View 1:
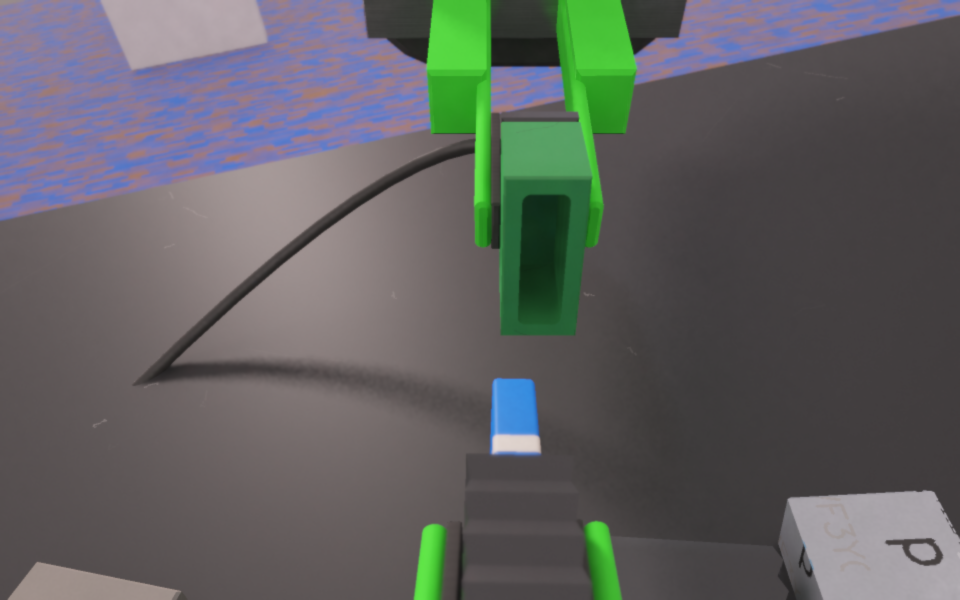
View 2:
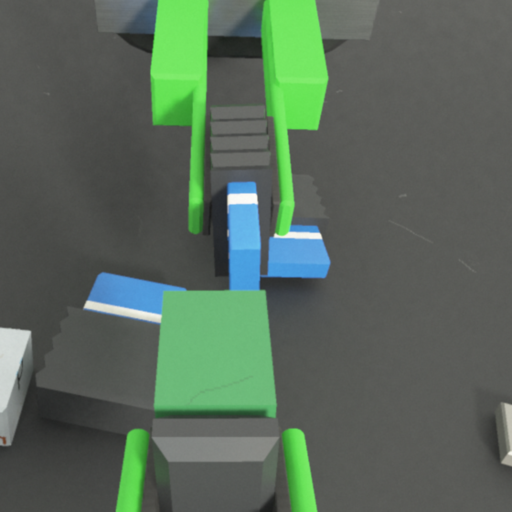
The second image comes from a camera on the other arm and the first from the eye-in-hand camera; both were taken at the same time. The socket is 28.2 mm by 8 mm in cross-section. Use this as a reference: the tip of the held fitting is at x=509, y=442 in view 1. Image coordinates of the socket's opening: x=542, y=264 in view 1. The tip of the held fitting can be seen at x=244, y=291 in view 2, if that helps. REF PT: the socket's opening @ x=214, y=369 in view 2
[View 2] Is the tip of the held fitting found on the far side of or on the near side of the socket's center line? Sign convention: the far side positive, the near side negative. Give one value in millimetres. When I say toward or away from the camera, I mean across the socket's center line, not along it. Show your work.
View 2: leading end at x=244, y=291, socket at x=214, y=369
View 1: leading end at x=509, y=442, socket at x=542, y=264
Let g be the gap along the axis, d the offset away from view 2's camera, and s the offset to the right in view 2
s ≈ 5.8 mm
In view 2 it looks 15.5 mm out along the axis: 0.76 g - 0.65 d + 0.02 s = 15.5
In view 1 it looks 26.5 mm out along the axis: 0.6 g + 0.79 d - 0.13 s = 26.5
Solving: g = 30.2 mm, d = 11.6 mm
Answer: 11.6
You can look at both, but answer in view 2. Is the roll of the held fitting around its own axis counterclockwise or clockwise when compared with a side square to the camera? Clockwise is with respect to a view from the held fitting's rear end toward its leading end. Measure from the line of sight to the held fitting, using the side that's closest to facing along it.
Counterclockwise
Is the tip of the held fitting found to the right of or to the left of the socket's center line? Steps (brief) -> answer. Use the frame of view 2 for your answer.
Leading end at x=244, y=291, socket at x=214, y=369
Gap along the axis ≈ 30.1 mm
Pushed straight in, it lands at x=252, y=415
Its miss has a component of 35.9 px right
Scale that way ≈ 6.19 px/mm
Offset = 35.9 / 6.19 = 5.8 mm
Answer: Right
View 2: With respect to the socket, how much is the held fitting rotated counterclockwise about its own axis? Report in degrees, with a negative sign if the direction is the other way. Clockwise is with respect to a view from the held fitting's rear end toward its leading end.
-1
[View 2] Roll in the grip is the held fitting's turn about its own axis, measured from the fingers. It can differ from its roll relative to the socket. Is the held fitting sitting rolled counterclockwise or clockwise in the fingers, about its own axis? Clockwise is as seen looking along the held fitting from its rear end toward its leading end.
Clockwise
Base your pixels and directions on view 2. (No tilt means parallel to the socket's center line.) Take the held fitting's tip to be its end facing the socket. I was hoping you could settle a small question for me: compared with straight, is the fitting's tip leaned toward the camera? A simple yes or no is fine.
No
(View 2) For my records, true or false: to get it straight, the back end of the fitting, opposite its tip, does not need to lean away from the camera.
False
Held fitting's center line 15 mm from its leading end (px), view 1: x=512, y=521
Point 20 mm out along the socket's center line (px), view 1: x=550, y=342
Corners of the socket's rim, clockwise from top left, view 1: x=522, y=194, x=571, y=194, x=560, y=324, x=517, y=324
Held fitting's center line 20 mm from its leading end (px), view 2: x=241, y=223
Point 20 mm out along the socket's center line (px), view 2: x=214, y=283
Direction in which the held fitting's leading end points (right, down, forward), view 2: [-0.01, 0.71, -0.71]
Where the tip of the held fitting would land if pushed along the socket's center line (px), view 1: x=505, y=314
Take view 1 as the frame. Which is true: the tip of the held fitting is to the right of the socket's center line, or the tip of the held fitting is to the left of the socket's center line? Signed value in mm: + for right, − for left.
-7.2
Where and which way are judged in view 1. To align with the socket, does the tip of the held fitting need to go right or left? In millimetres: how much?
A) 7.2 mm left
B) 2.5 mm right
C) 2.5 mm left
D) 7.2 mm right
D
